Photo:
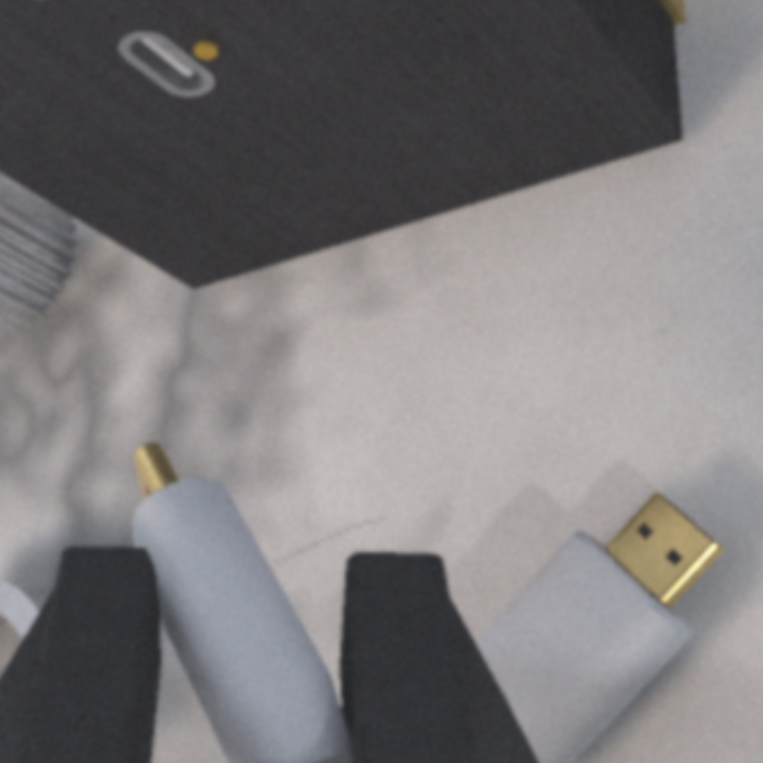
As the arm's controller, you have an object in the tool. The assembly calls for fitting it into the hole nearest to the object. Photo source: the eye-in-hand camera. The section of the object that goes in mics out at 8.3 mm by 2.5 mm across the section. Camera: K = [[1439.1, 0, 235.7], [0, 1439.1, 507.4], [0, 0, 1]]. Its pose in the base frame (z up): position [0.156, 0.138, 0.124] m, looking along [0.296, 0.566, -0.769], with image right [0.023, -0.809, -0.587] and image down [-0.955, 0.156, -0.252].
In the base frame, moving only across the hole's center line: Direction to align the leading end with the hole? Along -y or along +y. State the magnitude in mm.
0.3 mm +y

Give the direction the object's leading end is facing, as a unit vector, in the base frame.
[0.83, 0.55, -0.07]

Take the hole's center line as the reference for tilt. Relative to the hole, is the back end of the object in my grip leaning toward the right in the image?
Yes

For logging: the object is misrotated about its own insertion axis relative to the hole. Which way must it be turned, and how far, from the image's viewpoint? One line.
counterclockwise 35.6 degrees

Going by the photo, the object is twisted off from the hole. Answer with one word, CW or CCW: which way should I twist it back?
CCW

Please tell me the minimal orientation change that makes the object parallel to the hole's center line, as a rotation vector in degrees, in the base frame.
[0, -4, -33]

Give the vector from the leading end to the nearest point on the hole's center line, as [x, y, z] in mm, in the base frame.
[0.0, 0.3, -0.1]

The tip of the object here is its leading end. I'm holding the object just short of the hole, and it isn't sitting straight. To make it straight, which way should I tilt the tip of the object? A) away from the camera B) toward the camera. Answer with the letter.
B

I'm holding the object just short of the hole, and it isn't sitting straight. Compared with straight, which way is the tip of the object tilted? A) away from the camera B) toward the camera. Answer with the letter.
A
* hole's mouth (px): (167, 65)
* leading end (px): (152, 475)
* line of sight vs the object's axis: 49.6 degrees
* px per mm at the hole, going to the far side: 6.5
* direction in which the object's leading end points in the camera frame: [-0.38, -0.69, 0.61]
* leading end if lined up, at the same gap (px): (149, 476)
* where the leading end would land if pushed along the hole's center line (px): (169, 63)
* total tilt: 33.6 degrees
